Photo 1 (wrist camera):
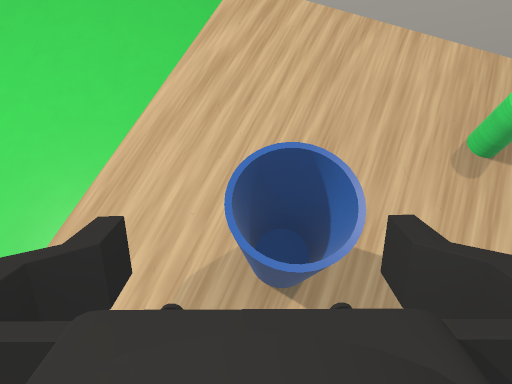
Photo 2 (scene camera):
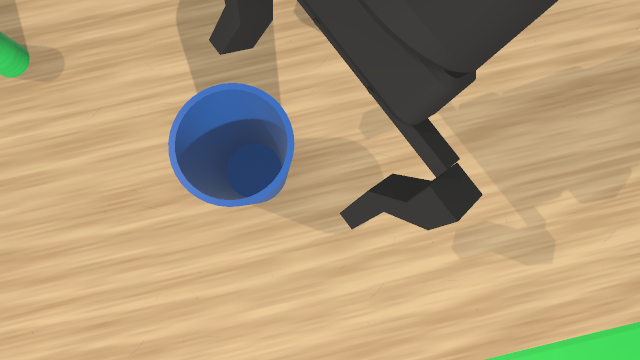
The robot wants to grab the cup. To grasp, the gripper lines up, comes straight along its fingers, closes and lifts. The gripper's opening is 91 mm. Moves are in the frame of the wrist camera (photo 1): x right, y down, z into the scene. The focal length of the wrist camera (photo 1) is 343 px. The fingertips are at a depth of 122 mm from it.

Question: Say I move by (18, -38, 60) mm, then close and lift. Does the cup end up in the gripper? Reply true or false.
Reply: true

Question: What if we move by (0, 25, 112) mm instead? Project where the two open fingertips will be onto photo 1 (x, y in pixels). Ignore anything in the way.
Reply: (189, 257) and (322, 256)

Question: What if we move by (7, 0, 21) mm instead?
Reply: (164, 237) and (382, 236)

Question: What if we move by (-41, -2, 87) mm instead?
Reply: (113, 220) and (262, 219)

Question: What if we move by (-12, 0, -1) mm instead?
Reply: (92, 246) and (350, 244)

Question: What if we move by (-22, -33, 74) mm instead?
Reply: (138, 167) and (297, 166)

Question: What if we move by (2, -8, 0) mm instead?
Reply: (133, 223) and (389, 222)

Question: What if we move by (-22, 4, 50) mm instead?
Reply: (122, 237) and (303, 236)
